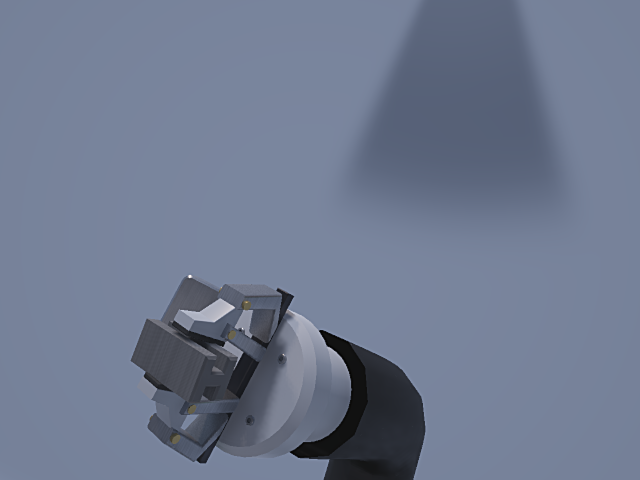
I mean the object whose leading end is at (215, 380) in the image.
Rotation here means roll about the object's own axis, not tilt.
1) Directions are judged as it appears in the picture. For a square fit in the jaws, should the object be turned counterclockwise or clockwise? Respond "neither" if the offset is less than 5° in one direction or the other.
clockwise
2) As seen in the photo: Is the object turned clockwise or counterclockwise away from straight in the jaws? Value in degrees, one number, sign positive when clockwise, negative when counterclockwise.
-8
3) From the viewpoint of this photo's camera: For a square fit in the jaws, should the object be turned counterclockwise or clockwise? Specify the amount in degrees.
8° clockwise
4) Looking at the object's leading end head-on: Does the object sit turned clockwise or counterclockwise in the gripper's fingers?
counterclockwise
